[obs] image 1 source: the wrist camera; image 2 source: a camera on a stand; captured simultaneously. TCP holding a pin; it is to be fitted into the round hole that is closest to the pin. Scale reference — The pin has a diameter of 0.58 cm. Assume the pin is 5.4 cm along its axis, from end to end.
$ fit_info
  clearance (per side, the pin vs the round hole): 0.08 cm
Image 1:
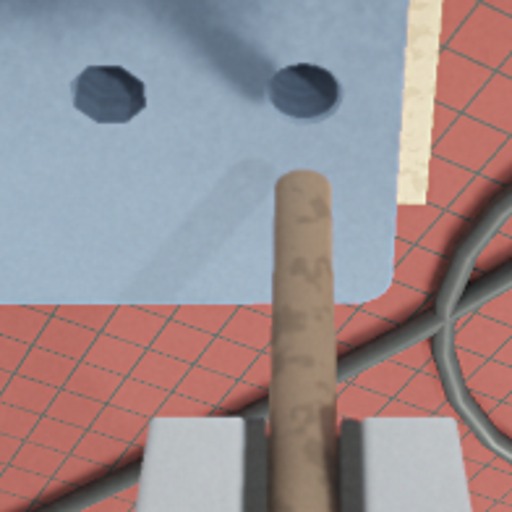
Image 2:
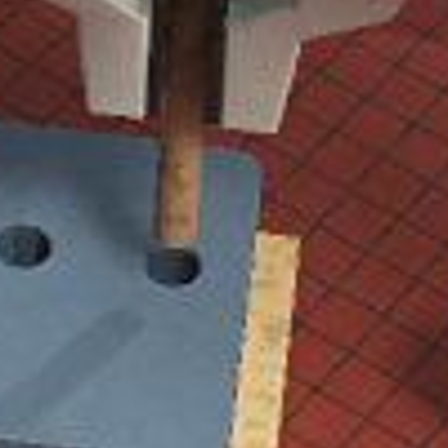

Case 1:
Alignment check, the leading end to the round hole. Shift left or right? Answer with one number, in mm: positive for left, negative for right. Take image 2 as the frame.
-0.2
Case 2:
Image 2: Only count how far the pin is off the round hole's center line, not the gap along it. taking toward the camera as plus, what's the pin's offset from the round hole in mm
+3.7 mm
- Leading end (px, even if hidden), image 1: [303, 184]
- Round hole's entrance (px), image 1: [303, 94]
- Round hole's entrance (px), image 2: [172, 264]
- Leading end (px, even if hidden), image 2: [173, 236]
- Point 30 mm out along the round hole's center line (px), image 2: [185, 113]
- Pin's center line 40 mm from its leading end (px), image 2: [191, 28]
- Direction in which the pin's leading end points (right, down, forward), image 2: [-0.05, 0.74, 0.67]
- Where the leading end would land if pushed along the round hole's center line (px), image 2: [169, 284]
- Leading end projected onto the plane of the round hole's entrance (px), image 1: [303, 120]
